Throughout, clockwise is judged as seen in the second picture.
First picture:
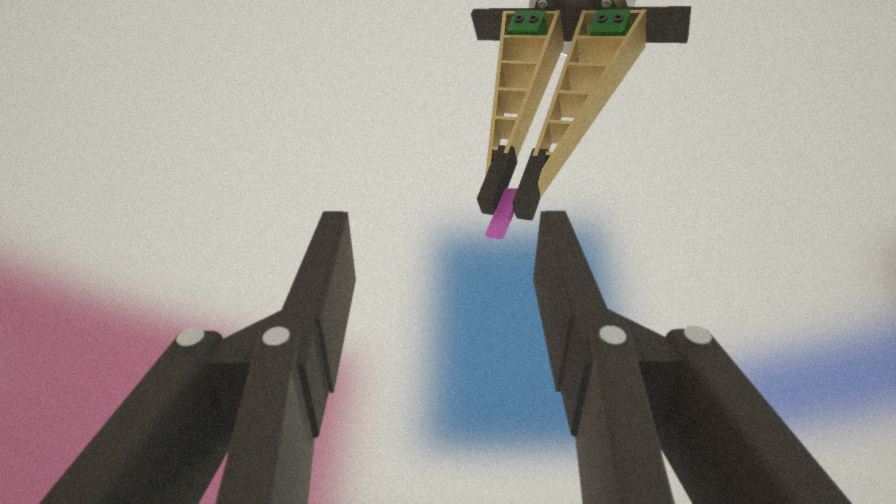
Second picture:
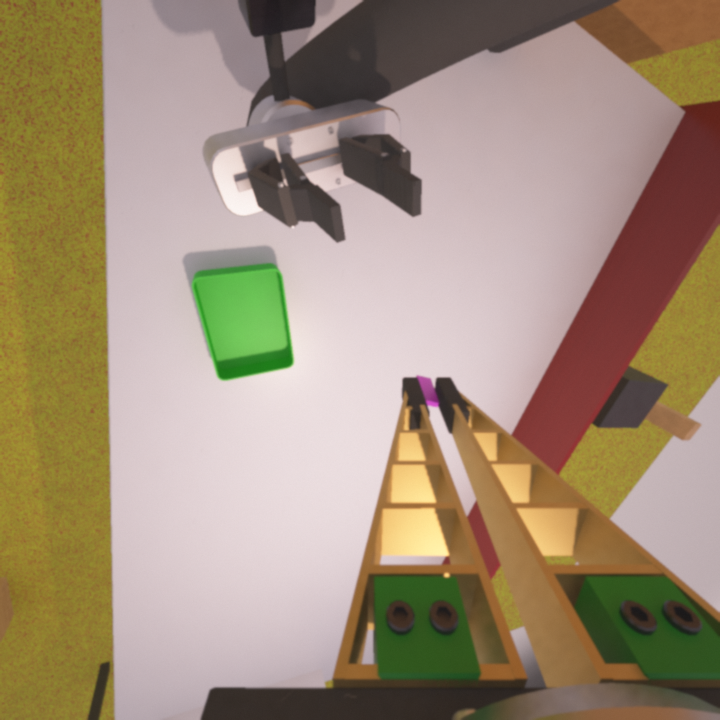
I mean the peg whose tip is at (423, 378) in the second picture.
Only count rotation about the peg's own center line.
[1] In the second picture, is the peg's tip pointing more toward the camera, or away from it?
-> Away
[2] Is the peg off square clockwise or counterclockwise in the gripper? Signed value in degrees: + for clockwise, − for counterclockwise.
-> 13
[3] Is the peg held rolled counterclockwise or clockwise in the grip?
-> Clockwise
